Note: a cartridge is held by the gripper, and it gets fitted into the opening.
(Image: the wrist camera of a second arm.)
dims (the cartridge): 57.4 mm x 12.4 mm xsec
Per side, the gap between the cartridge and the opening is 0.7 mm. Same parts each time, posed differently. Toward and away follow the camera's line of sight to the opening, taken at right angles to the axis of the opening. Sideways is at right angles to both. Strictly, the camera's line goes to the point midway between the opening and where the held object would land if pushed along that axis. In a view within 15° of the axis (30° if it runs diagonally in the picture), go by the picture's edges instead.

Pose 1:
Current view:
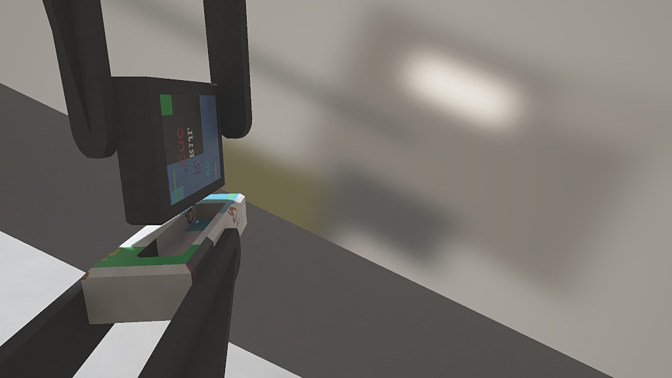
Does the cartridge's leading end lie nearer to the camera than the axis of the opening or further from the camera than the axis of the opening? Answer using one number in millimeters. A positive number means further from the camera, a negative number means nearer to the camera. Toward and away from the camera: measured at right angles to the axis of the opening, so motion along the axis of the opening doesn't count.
9.6
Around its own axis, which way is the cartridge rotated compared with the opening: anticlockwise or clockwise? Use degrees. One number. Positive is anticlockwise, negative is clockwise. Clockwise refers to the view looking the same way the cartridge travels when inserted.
-7
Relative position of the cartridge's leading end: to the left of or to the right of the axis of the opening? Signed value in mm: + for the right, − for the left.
-0.9
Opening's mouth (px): (189, 224)

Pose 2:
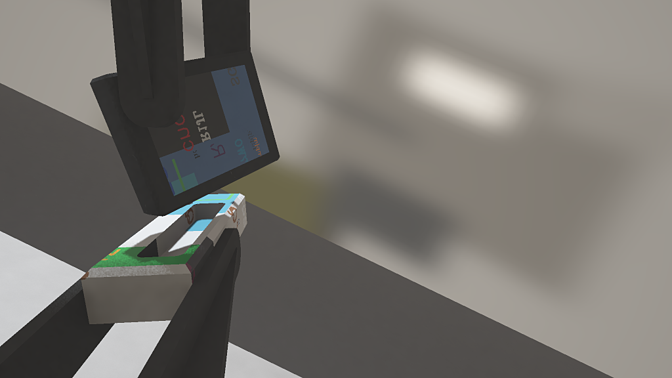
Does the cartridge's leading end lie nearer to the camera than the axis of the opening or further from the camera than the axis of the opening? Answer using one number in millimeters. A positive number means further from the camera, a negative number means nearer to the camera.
5.5
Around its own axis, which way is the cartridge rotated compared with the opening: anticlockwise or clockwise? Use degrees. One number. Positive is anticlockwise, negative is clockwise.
-39
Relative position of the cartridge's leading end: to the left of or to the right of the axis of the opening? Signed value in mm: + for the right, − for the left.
12.4
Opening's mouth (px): (189, 224)
